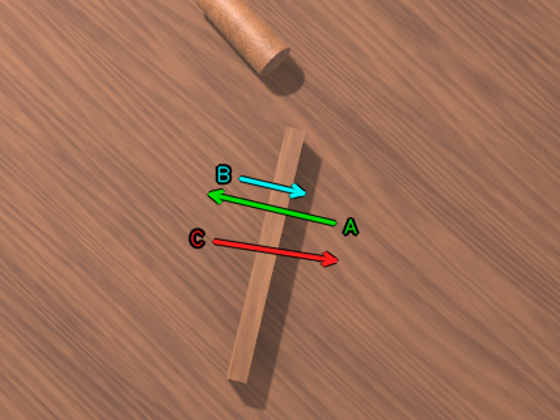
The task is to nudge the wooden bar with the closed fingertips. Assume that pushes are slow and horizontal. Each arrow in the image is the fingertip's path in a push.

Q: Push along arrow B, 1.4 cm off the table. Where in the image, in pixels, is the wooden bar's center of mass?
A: (266, 253)

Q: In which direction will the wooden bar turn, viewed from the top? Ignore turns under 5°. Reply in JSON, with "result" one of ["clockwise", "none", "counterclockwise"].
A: {"result": "clockwise"}
